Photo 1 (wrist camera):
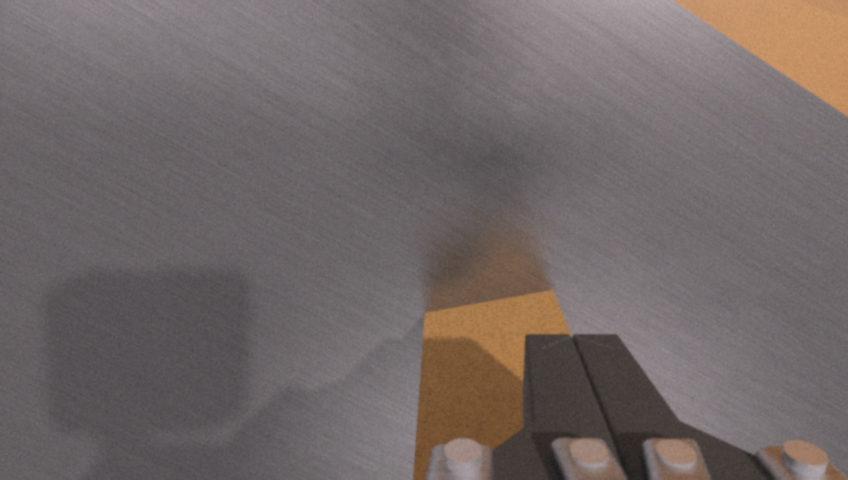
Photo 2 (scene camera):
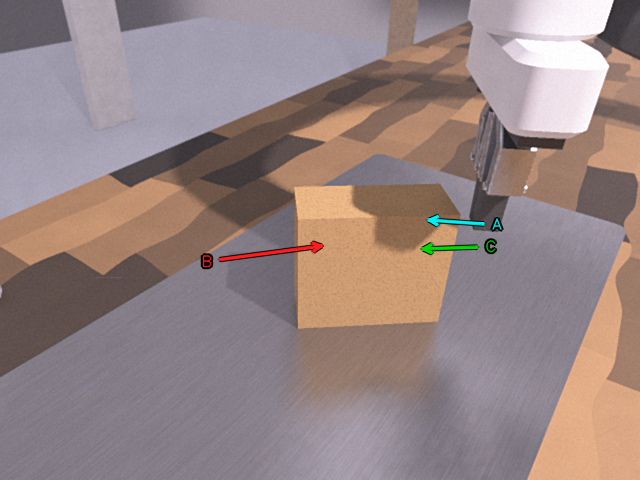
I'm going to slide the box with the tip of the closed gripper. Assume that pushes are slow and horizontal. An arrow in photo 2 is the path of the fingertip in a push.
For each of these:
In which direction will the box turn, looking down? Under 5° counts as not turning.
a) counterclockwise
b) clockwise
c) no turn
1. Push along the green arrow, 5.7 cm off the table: b
